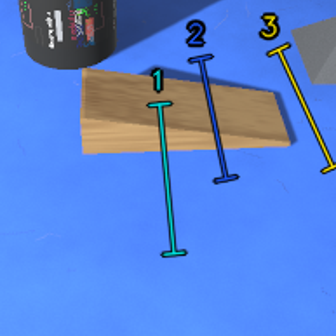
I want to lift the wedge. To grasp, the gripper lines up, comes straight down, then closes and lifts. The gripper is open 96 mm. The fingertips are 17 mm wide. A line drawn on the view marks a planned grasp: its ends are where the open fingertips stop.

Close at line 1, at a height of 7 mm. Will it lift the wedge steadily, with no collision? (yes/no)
no
